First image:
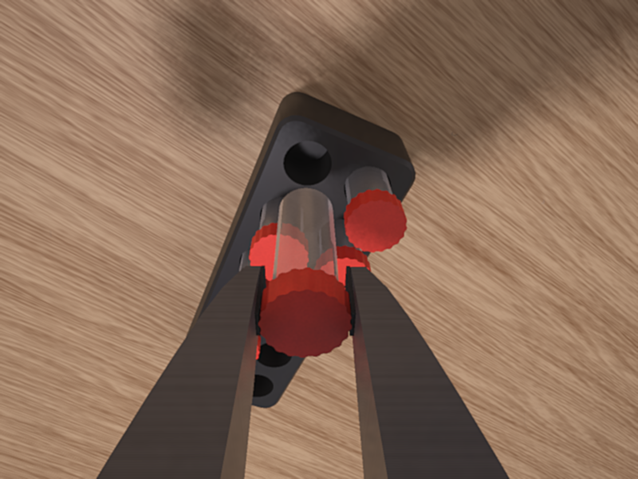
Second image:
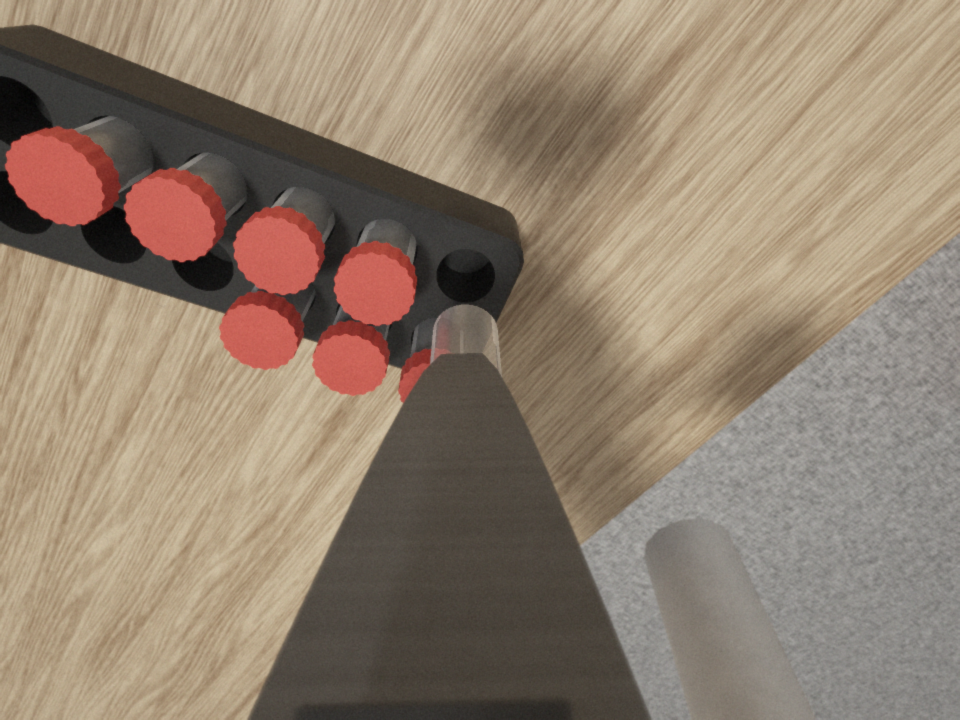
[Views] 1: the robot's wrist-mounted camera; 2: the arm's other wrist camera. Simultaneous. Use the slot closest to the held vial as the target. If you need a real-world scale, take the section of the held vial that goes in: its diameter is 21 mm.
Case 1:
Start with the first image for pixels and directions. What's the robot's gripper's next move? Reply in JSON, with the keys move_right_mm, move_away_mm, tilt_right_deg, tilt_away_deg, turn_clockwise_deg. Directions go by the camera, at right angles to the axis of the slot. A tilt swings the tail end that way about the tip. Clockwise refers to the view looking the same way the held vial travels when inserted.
{"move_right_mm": 0.6, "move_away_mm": 0.0, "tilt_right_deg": 0, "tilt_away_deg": 0, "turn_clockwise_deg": 0}
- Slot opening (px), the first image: (307, 164)
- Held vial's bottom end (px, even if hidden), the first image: (306, 210)
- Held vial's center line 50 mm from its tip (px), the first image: (305, 293)
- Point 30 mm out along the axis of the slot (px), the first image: (307, 194)
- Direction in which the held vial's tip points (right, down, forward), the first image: [-0.01, -0.56, 0.83]
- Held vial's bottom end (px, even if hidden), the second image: (465, 331)
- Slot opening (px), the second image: (465, 276)
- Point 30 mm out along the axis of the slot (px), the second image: (465, 313)
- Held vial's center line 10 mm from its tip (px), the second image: (465, 348)
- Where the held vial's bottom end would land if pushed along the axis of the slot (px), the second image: (465, 275)
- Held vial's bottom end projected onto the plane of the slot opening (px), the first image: (306, 163)
